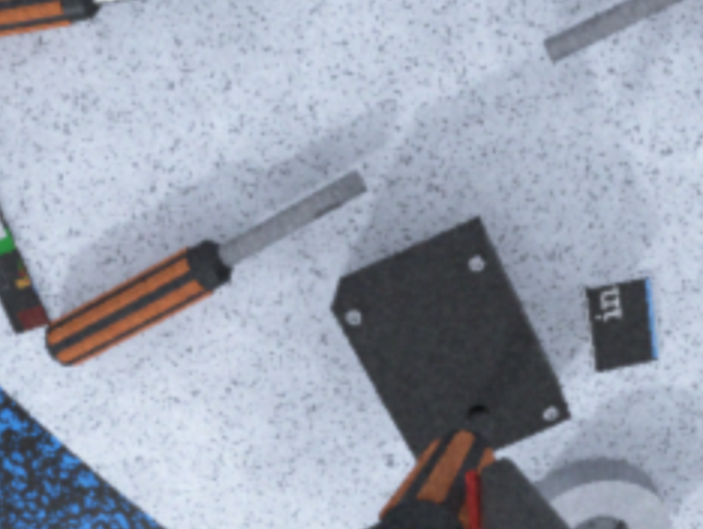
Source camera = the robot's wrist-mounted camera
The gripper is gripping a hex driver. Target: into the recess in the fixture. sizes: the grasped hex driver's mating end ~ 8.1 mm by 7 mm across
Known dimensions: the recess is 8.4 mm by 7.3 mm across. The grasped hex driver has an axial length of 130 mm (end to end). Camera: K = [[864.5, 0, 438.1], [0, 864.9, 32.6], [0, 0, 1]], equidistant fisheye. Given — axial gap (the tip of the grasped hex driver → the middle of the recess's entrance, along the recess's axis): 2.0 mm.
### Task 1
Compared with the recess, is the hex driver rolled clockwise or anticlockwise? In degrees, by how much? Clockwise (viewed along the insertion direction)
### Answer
Unclear from this view: somewhere between 35.0° clockwise and 3.0° clockwise. A closer look or another angle would help.
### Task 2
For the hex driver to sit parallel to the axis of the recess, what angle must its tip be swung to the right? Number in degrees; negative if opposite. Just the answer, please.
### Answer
-6.2
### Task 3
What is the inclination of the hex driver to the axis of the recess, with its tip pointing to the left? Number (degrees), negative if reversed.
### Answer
-6.2
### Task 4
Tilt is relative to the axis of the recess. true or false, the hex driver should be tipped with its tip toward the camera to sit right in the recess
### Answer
true
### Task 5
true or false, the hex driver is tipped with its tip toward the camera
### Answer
false
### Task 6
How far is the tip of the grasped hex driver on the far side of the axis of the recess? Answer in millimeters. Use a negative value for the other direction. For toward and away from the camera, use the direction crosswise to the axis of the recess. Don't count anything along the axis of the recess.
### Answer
+1.6
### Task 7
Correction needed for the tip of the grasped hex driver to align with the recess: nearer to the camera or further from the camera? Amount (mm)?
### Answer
1.6 mm nearer
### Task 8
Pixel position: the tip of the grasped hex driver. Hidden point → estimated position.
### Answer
[481, 421]
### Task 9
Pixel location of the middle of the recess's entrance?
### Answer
[478, 415]
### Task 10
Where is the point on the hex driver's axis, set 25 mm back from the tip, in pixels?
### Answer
[474, 436]
